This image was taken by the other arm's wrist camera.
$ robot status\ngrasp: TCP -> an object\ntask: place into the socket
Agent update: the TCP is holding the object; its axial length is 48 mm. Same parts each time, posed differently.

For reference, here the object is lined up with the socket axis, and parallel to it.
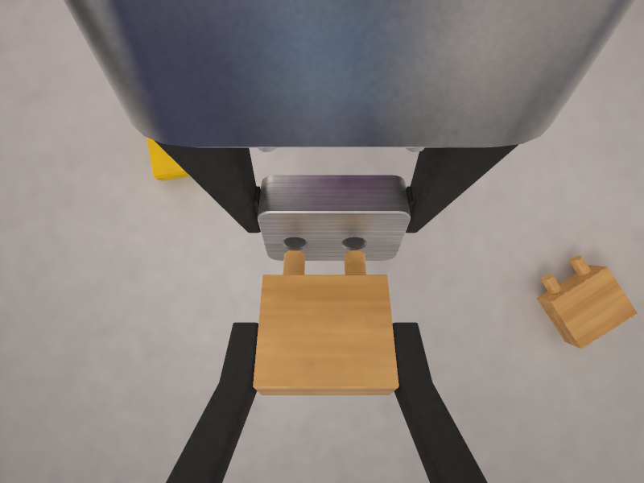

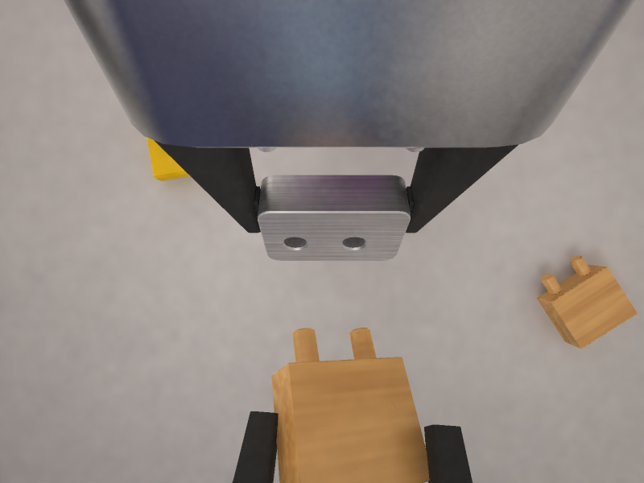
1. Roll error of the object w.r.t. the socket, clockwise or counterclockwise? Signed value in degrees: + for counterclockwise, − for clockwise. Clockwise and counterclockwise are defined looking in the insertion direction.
-25
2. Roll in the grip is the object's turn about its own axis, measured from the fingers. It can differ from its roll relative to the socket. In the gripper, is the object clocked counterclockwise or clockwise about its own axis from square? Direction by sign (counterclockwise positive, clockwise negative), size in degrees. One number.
-25
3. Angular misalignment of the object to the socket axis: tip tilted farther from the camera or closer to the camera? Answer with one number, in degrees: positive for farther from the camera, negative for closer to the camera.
0
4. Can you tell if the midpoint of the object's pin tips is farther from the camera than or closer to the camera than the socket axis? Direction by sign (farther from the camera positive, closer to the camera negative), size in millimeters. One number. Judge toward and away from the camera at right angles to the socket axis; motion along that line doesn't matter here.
7
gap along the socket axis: 31 mm

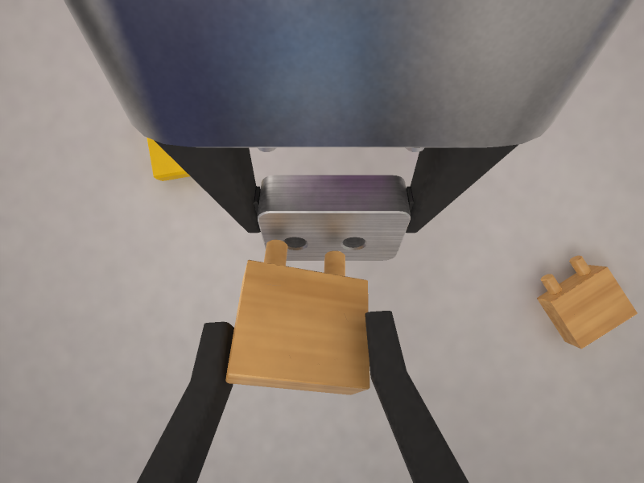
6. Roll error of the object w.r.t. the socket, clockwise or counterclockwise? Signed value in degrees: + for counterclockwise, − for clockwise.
-16
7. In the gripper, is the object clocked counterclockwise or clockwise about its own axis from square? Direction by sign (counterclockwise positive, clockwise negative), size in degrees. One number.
-24
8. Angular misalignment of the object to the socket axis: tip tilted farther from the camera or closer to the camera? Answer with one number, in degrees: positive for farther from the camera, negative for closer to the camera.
0
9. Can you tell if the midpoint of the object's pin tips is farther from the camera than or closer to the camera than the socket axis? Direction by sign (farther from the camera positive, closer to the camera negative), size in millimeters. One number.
-1
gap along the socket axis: 3 mm

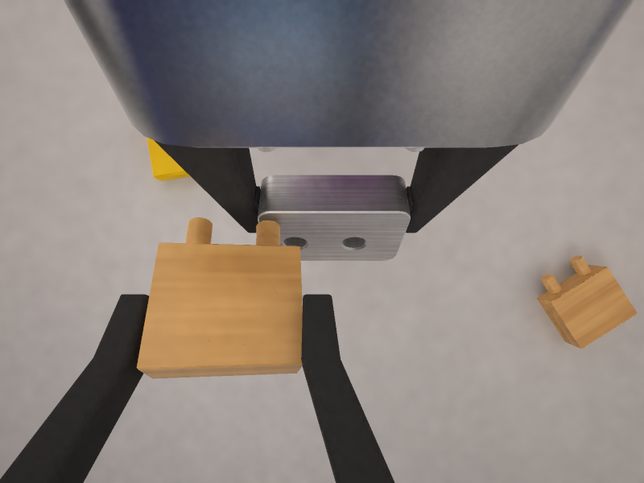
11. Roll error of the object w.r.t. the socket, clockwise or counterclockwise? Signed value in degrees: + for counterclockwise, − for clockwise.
-10
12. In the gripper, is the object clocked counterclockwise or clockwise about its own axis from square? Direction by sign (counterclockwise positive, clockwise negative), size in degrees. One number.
-10
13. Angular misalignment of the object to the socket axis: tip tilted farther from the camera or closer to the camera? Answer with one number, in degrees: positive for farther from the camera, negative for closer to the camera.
-2
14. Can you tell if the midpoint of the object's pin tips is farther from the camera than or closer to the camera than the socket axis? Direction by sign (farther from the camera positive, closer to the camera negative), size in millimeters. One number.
-12
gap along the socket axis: 1 mm

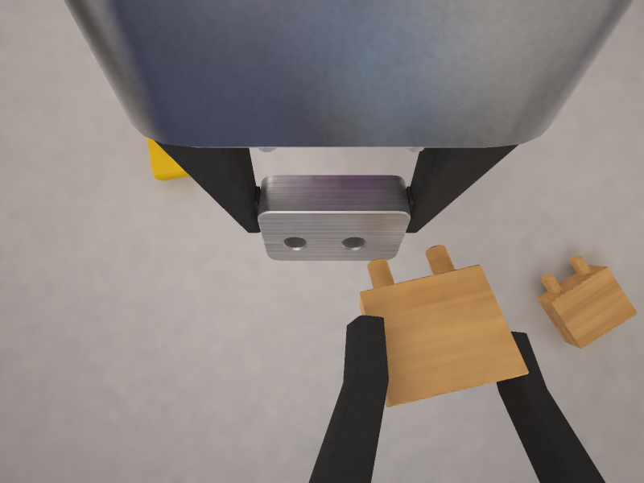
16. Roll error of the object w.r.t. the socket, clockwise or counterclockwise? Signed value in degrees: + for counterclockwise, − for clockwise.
6
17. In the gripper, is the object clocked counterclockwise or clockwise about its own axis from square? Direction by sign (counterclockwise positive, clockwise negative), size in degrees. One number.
24
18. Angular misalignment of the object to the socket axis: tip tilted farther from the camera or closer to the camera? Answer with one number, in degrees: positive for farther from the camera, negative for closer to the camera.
-5
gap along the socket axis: 5 mm

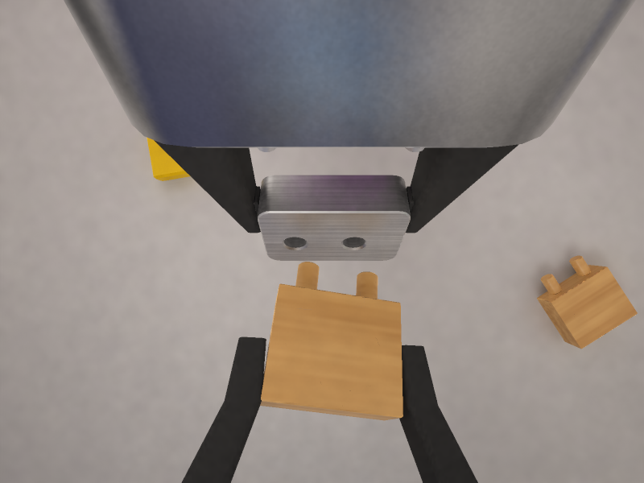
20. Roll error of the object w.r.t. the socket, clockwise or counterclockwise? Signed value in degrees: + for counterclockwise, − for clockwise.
-10
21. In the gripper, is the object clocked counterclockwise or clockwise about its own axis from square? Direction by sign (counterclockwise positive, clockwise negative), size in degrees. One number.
0
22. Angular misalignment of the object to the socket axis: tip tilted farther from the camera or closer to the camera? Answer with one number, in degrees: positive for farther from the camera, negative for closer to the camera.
0
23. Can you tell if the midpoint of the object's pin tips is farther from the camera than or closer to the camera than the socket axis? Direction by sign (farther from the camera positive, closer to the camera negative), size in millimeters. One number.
3
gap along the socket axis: 10 mm

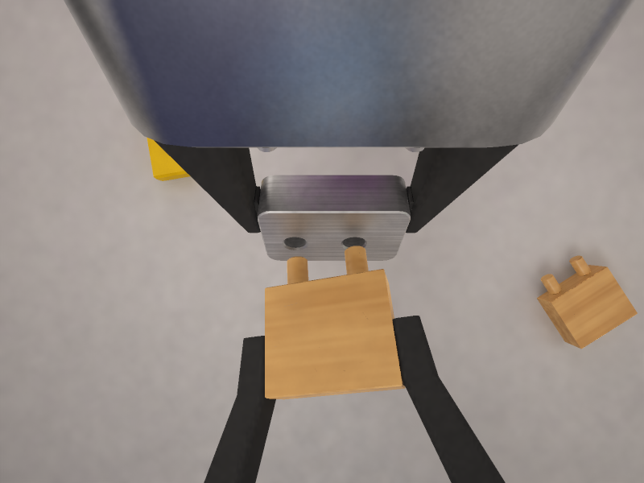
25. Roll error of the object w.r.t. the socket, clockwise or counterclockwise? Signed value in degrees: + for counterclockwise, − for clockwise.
16
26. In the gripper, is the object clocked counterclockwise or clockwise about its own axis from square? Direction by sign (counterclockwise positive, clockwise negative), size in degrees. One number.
0
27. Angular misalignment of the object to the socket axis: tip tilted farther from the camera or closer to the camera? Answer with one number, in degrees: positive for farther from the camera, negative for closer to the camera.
-4
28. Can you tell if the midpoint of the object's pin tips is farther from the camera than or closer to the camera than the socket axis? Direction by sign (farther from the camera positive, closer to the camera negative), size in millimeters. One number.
0
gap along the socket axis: 5 mm
